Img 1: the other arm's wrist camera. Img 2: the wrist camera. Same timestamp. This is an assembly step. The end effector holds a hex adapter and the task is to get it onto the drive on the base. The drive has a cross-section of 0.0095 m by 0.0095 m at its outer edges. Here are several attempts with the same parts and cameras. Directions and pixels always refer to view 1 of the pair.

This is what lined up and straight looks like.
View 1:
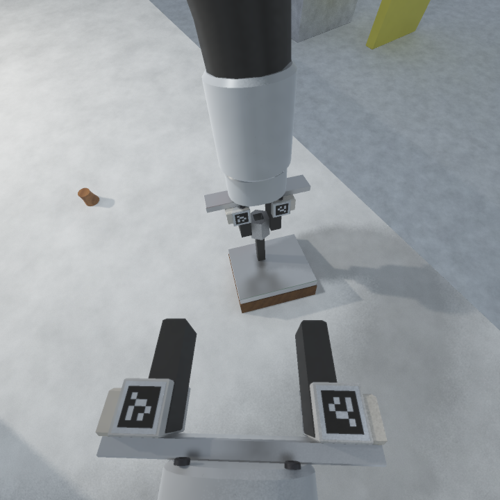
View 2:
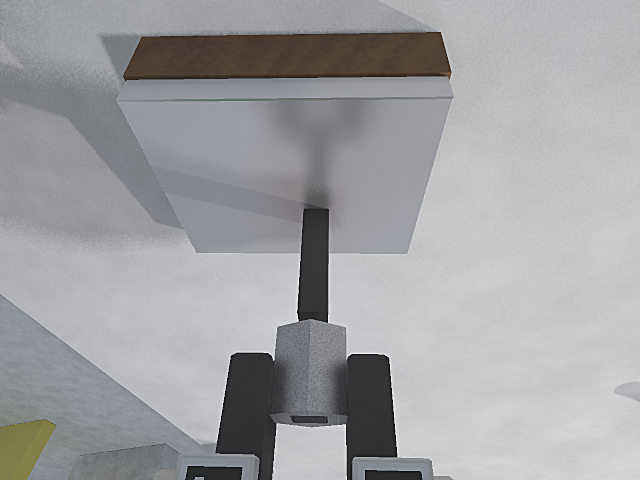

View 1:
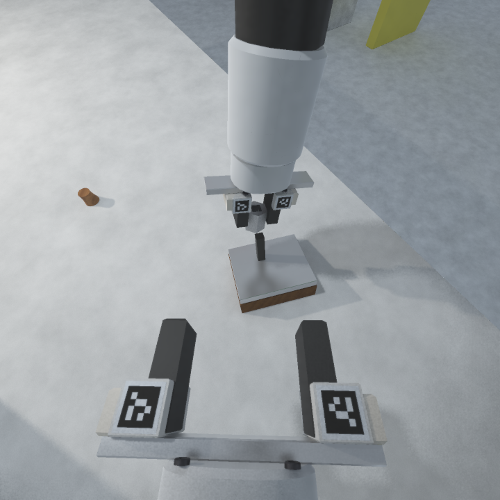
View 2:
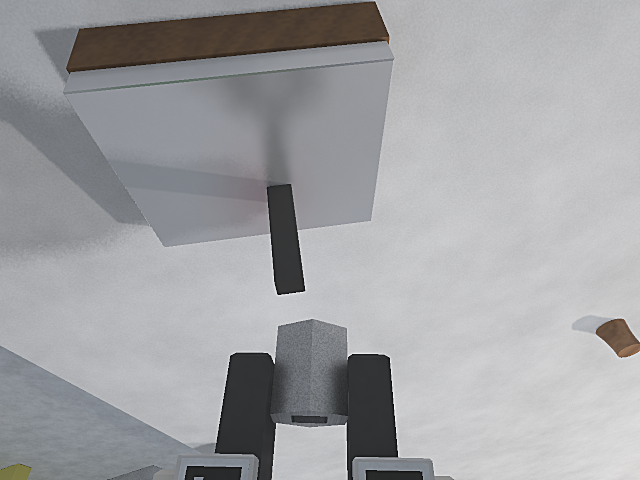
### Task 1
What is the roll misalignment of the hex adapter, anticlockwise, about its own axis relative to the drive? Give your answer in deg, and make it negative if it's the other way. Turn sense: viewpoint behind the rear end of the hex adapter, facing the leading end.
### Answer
-3
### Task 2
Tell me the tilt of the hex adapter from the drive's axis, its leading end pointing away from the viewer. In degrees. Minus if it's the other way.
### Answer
-1
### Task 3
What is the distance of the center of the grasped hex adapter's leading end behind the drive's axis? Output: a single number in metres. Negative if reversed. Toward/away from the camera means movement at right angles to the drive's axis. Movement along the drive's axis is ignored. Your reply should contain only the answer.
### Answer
0.001
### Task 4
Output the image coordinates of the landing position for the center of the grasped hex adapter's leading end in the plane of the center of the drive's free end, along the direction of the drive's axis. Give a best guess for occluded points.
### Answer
(254, 235)

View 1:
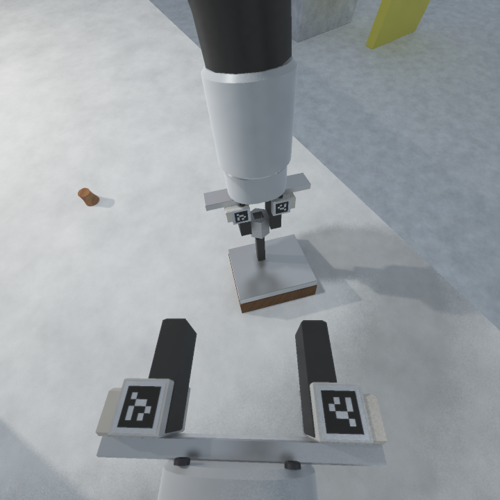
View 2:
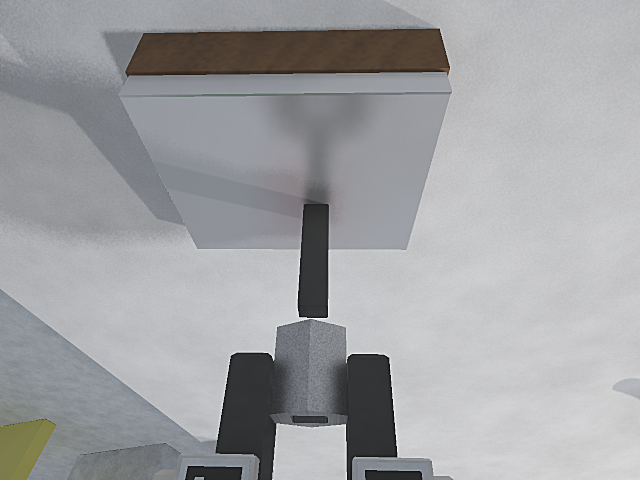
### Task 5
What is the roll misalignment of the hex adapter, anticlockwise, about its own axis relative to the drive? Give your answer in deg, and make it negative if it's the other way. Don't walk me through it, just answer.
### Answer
0
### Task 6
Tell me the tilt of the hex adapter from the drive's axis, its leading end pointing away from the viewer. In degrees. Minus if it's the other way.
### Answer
0
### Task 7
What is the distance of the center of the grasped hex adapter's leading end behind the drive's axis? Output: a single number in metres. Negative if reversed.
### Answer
0.000
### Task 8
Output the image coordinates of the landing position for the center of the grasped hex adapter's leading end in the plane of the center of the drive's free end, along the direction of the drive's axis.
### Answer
(259, 235)

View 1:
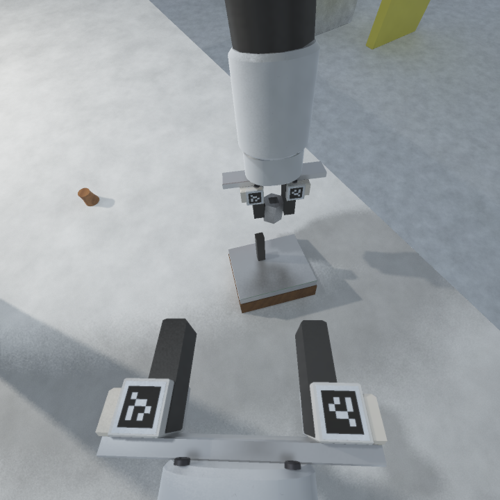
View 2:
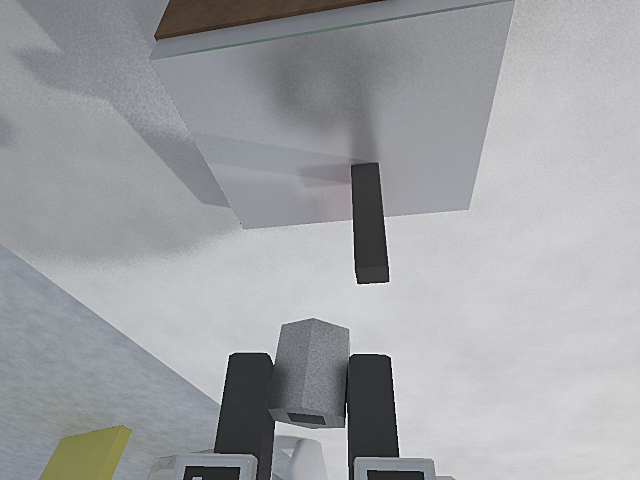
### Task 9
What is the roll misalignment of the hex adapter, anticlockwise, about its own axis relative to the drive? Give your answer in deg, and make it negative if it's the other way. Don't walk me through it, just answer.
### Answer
-5
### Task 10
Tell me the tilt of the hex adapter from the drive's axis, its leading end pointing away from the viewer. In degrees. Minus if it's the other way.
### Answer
2
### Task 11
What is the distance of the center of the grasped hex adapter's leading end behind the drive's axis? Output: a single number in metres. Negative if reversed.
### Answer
0.019
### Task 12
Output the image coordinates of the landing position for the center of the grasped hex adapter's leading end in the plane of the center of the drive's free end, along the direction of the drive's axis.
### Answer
(271, 223)
